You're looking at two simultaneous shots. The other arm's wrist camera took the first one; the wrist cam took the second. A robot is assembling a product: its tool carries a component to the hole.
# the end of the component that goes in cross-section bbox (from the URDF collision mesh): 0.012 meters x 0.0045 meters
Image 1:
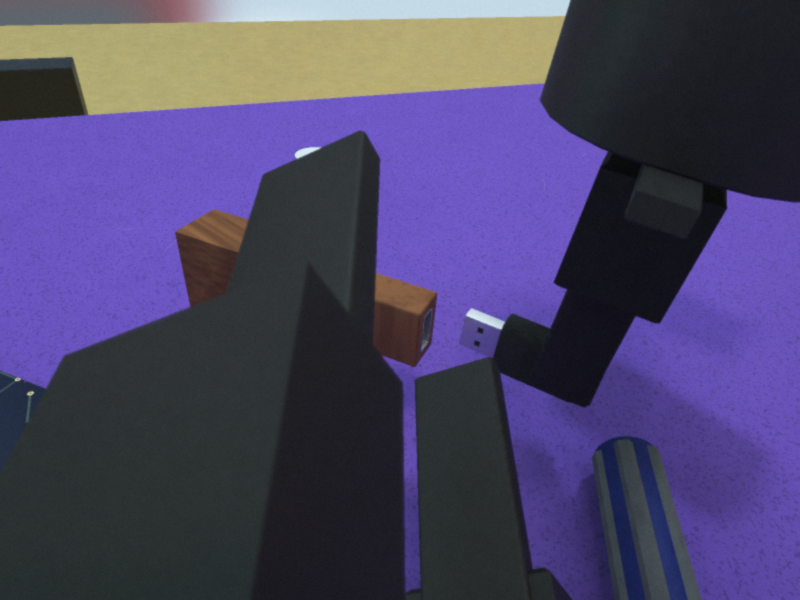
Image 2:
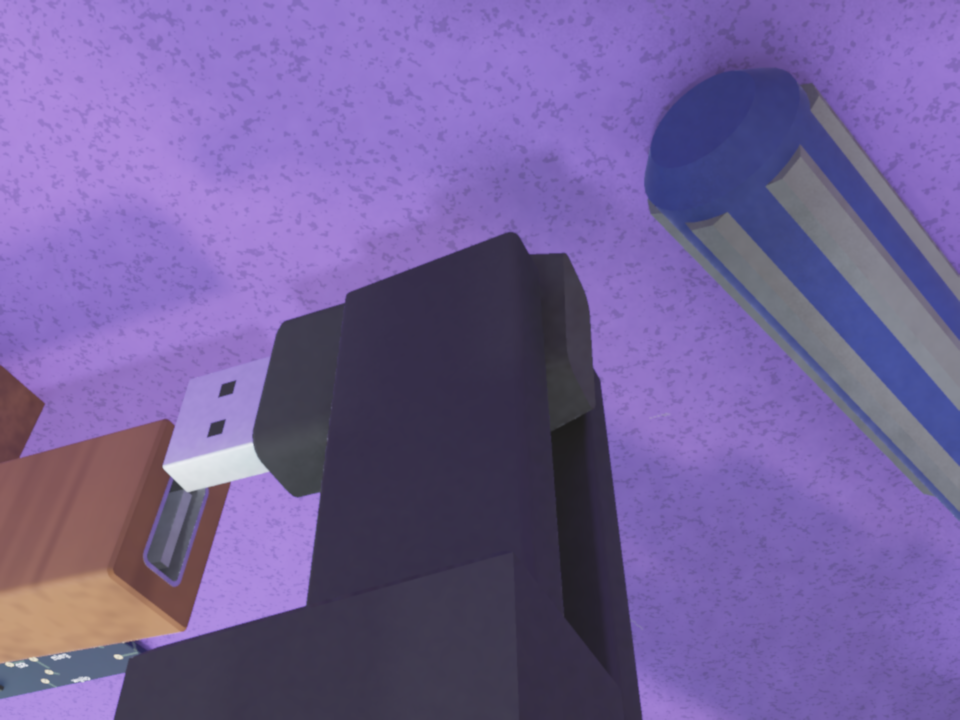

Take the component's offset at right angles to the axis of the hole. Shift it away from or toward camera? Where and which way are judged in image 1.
Toward
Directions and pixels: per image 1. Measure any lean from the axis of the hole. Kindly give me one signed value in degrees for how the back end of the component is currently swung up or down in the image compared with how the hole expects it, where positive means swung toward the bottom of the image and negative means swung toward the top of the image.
+4.2°
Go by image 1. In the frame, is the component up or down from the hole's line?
It's up from the line in the frame.
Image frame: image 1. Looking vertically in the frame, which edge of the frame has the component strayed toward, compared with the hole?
The top edge
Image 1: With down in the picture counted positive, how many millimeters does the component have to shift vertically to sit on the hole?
5.0 mm
